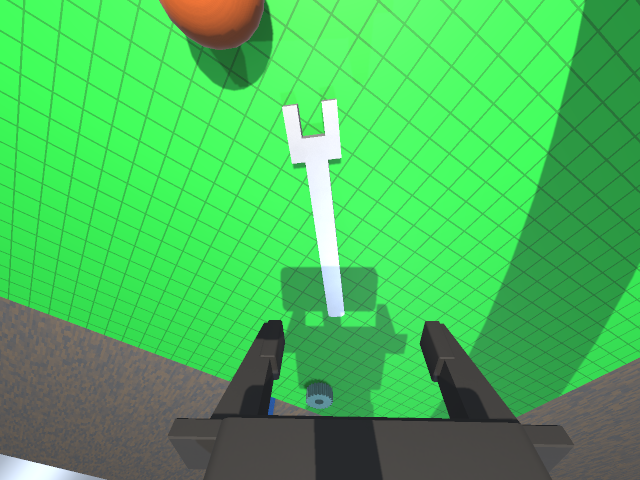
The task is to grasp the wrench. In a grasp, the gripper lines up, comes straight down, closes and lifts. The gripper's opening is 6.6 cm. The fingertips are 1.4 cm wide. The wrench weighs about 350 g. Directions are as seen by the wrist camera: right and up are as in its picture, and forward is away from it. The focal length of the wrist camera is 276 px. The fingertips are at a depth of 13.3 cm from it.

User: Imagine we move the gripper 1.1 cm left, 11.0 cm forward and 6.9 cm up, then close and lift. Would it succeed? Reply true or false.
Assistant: true
